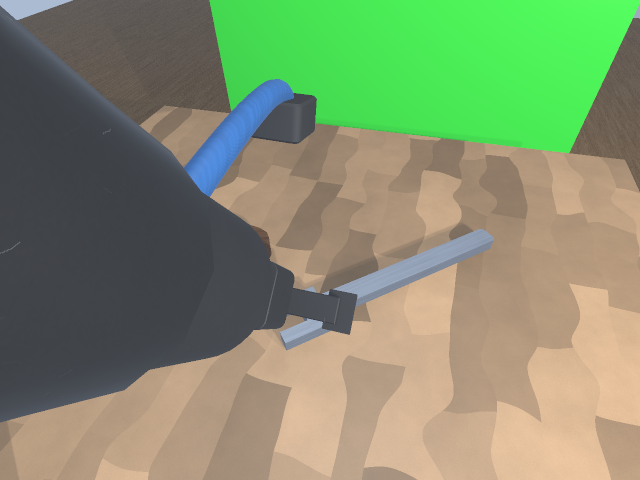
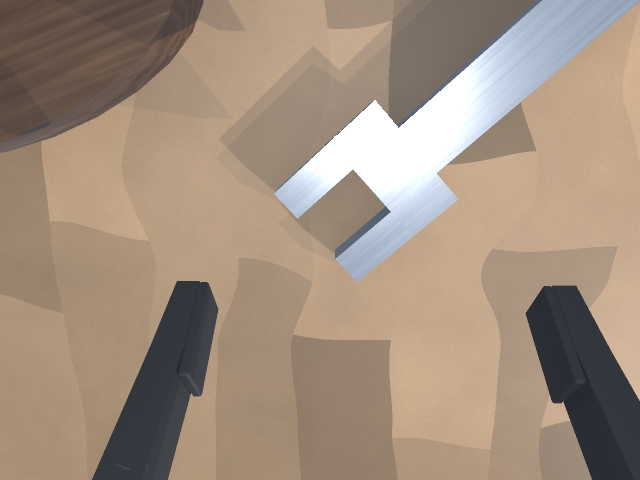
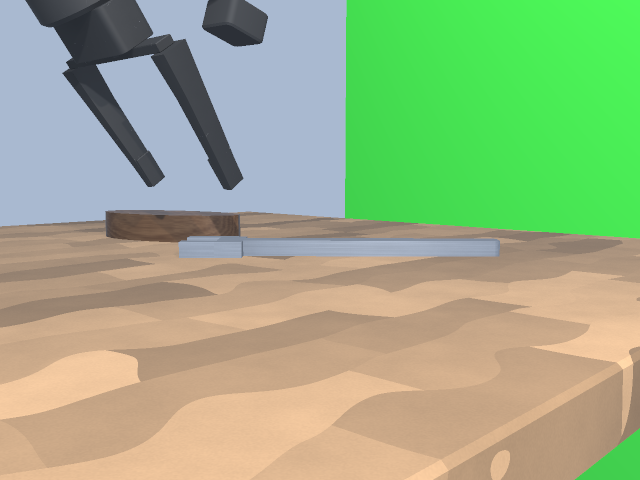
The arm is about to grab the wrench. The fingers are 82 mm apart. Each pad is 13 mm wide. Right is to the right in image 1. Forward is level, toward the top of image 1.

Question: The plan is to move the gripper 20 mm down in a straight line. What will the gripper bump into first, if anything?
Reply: Nothing
